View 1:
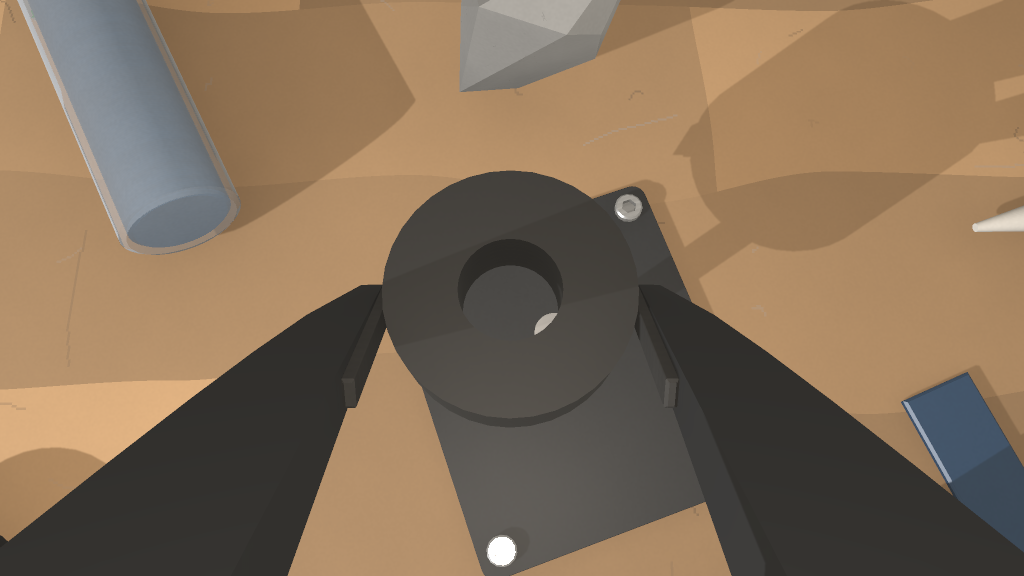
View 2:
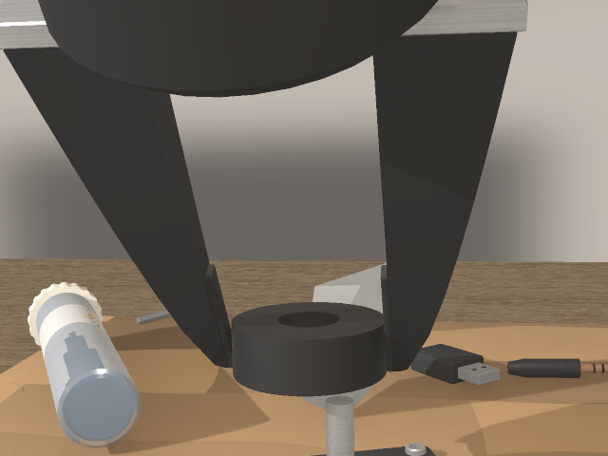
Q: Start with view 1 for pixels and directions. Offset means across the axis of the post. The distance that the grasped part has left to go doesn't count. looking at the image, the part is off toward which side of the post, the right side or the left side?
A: the left side
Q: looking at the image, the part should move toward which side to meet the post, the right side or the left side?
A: the right side
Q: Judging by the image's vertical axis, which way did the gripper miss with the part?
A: Up
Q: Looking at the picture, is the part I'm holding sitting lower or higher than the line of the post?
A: higher
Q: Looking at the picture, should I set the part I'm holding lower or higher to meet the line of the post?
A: lower
